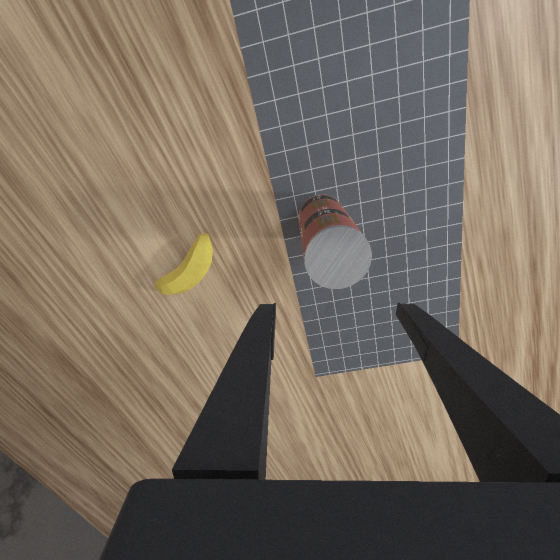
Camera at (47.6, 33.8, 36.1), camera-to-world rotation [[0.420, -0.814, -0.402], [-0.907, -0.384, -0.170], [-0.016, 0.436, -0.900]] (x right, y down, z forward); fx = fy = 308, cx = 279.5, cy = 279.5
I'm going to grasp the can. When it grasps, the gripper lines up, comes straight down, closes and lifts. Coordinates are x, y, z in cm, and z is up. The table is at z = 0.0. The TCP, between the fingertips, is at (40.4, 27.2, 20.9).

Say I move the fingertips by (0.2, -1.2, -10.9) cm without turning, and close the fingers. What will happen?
It's held firmly, and lifts cleanly.

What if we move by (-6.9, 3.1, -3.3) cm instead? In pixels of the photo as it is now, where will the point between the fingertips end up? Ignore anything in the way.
(246, 342)

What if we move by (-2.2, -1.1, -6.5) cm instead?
(322, 293)

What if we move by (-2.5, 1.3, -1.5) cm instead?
(296, 318)

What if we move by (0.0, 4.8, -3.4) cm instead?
(263, 254)

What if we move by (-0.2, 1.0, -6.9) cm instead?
(310, 259)

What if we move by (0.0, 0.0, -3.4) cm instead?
(328, 282)

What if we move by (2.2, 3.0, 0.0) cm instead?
(307, 256)

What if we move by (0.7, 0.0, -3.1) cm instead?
(334, 275)
